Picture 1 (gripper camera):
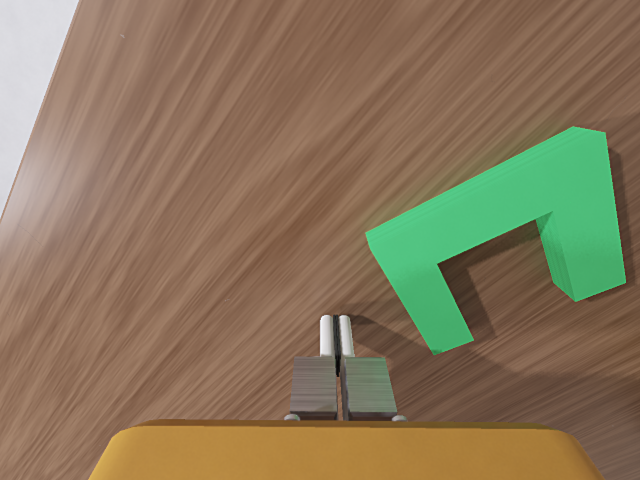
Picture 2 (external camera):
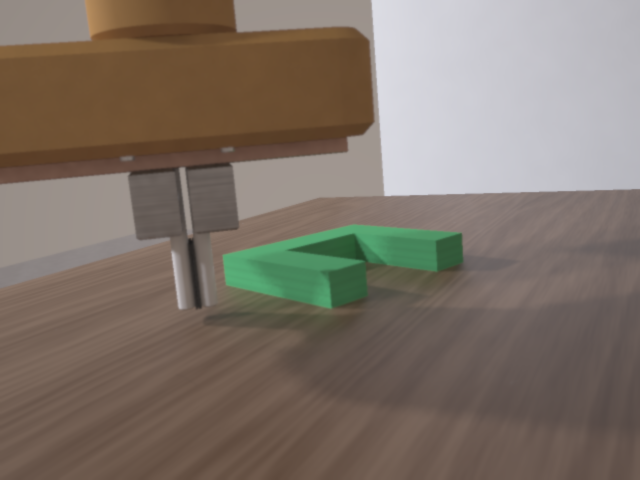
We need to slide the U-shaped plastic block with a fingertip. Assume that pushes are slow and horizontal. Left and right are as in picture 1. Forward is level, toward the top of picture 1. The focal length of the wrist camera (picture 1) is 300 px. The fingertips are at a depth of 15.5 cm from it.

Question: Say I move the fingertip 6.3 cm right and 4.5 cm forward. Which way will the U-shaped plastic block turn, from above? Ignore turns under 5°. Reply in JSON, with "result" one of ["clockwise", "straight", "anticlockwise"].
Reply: {"result": "straight"}
